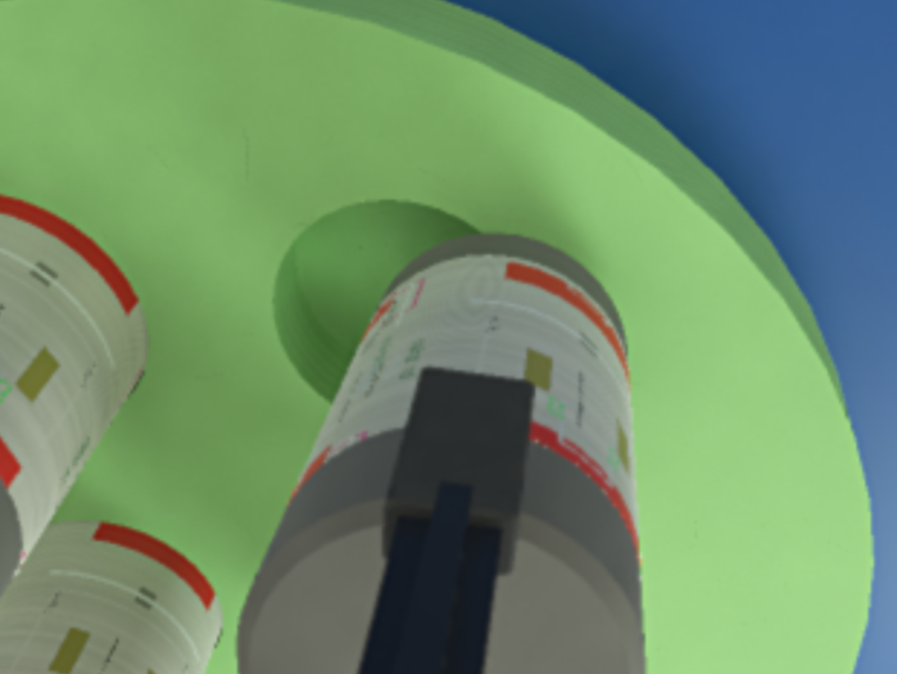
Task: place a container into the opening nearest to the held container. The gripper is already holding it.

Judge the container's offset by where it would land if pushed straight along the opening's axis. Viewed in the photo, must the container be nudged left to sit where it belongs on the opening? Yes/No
Yes
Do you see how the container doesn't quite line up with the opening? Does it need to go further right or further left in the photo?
It needs to go further left.
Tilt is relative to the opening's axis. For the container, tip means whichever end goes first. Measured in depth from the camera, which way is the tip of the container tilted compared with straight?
Away from the camera
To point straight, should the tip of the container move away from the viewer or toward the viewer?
toward
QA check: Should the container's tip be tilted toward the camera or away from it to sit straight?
The tip should be tilted 8° toward the camera.
